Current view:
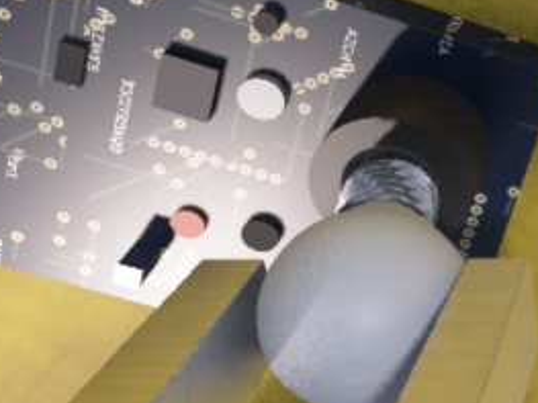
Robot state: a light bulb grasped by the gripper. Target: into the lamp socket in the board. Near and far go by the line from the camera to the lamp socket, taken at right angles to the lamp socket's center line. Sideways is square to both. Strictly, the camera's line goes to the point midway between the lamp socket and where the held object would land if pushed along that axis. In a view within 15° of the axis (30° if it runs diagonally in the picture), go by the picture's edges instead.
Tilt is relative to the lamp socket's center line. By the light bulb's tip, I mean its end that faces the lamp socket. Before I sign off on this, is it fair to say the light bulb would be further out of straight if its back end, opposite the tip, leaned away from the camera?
No
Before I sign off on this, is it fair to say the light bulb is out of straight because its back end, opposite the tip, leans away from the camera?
No
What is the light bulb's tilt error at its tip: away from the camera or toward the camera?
The tip is off by 5.1° away from the camera.
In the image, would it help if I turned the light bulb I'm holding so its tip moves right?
Yes
